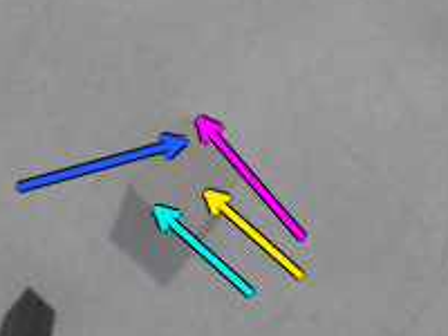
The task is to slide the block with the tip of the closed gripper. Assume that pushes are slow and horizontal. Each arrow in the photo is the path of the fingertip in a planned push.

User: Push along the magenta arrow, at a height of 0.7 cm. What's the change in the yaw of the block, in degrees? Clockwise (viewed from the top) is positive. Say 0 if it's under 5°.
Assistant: -56
